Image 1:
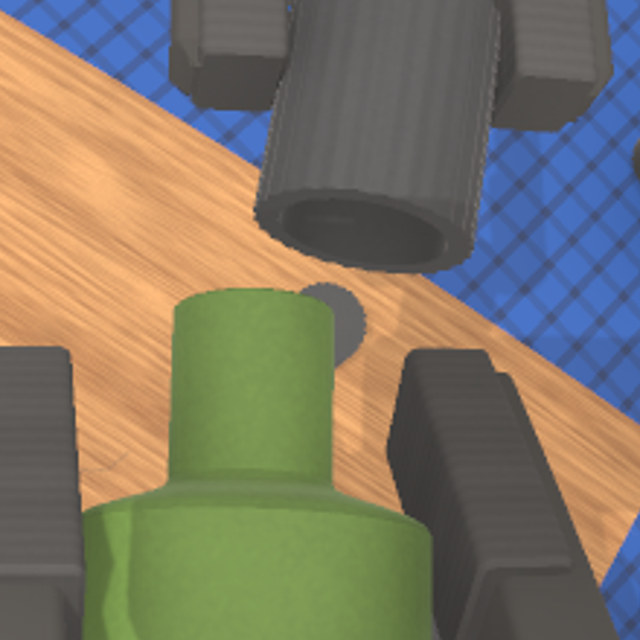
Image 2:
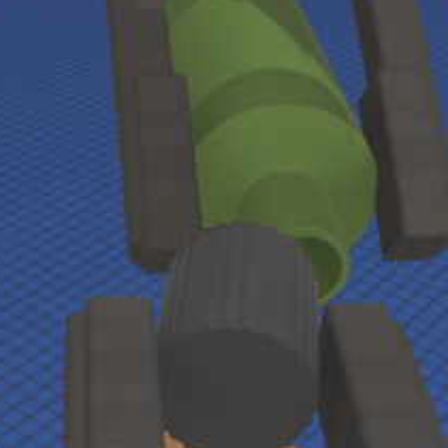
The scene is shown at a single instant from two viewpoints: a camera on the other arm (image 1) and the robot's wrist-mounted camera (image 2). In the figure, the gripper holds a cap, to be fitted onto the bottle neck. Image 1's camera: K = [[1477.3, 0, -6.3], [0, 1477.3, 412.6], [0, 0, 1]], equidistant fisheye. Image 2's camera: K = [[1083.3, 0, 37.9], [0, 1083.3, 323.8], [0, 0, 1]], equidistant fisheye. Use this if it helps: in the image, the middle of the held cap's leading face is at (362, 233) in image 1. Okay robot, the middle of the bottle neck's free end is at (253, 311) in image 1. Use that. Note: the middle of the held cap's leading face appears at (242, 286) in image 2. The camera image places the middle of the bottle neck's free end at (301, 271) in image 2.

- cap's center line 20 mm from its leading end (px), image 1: (392, 43)
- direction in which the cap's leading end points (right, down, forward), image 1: [-0.23, 0.96, -0.19]
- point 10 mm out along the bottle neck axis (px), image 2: (313, 313)
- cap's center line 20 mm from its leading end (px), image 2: (234, 378)
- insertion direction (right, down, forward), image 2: [0.03, -0.61, 0.79]
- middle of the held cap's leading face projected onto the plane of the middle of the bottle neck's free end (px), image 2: (236, 256)
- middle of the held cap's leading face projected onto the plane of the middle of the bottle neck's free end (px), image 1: (363, 309)
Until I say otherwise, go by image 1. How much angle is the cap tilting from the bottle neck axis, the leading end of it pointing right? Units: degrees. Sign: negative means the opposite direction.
-9.8
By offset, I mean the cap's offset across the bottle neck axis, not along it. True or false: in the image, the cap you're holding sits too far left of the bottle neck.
False
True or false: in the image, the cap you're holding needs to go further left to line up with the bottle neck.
True
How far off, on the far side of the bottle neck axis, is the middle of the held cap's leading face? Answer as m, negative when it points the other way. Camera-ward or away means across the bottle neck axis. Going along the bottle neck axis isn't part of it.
-0.0008
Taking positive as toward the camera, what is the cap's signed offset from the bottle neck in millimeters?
+0.8 mm
